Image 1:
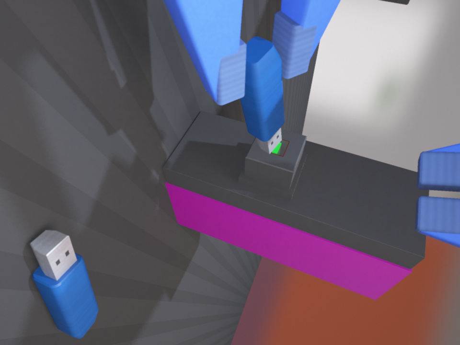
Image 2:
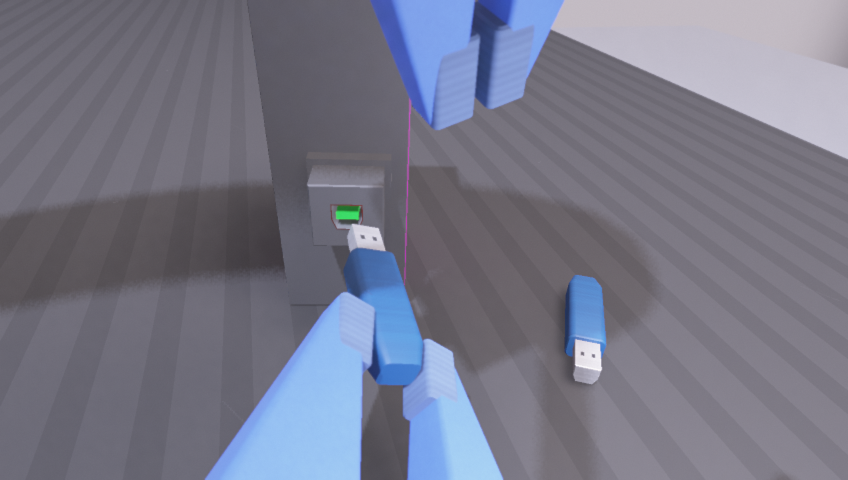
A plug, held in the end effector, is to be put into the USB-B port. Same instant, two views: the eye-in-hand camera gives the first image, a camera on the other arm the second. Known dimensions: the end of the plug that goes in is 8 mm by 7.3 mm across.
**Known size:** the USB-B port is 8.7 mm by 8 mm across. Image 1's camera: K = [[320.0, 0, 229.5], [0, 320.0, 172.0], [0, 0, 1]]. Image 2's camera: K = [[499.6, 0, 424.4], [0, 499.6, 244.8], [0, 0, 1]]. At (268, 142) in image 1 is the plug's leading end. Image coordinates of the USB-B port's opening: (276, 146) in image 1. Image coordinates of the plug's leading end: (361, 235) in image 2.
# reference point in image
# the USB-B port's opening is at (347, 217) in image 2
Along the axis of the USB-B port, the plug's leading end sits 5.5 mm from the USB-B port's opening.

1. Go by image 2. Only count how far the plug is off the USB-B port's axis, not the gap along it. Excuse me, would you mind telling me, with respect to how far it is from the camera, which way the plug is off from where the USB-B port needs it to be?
Too far from the camera

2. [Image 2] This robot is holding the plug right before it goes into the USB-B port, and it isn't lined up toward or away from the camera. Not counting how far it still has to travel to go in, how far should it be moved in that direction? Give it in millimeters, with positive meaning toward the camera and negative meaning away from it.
+2.1 mm
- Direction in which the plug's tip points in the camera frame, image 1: [0.18, 0.44, 0.88]
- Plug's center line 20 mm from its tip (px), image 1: (264, 113)
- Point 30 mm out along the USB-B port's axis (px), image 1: (285, 90)
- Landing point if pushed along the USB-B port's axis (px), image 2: (362, 225)
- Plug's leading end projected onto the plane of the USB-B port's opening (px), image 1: (267, 151)
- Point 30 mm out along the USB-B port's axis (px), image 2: (337, 281)

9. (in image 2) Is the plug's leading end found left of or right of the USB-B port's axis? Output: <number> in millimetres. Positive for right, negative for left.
4.7

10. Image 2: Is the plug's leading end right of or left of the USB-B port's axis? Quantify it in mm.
4.7 mm right

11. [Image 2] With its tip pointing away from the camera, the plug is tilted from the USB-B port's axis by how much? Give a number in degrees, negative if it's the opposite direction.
-3

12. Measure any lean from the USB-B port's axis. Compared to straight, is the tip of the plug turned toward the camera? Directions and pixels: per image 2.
Yes

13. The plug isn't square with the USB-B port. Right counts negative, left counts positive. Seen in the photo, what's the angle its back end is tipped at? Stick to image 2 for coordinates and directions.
-13°

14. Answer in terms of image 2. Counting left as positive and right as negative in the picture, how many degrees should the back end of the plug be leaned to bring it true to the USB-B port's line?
13°

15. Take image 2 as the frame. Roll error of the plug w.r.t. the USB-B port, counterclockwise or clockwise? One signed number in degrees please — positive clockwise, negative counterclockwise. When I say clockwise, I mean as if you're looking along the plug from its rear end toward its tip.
19
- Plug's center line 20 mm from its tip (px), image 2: (373, 282)
